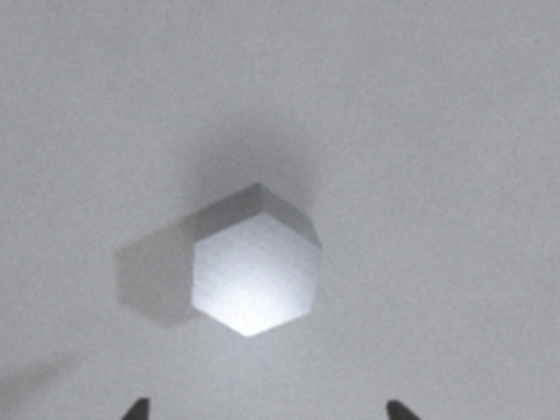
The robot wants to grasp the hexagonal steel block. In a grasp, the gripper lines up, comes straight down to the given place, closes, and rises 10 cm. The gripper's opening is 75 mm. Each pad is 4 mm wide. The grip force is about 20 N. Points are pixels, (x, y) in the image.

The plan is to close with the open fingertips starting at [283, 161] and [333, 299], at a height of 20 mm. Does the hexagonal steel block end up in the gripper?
No.
